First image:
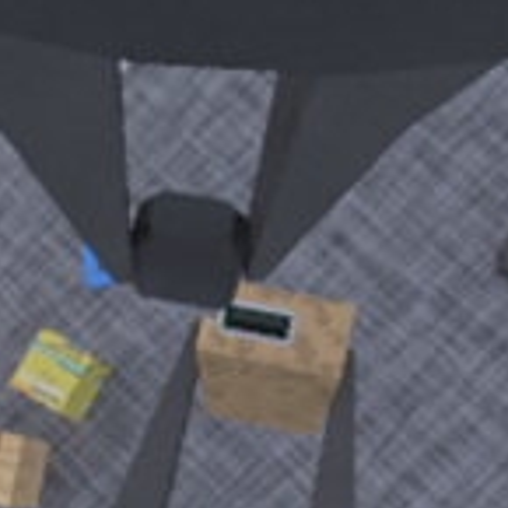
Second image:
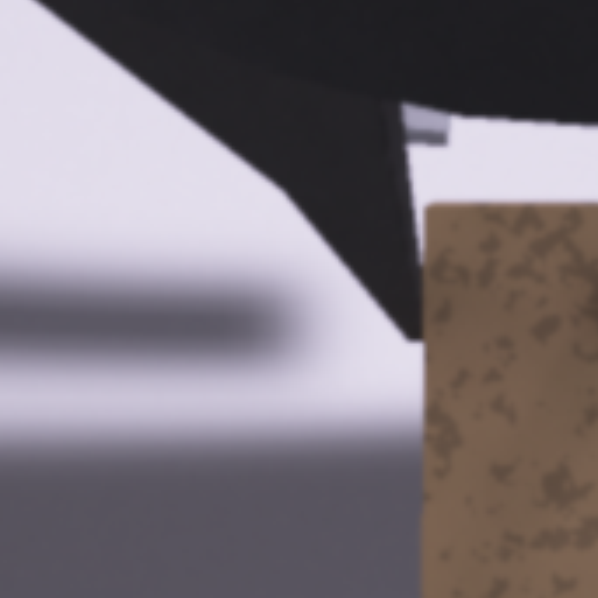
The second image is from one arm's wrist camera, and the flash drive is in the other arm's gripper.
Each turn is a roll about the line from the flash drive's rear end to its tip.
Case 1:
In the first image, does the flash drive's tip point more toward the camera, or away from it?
away
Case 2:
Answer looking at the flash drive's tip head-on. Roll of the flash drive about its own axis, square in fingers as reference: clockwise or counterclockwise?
counterclockwise
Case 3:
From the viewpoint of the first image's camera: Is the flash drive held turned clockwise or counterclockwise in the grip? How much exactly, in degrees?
12.2 degrees clockwise
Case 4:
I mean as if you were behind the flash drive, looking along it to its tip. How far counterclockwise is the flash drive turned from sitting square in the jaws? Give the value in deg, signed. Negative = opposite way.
-12.2
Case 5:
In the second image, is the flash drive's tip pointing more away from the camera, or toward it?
toward
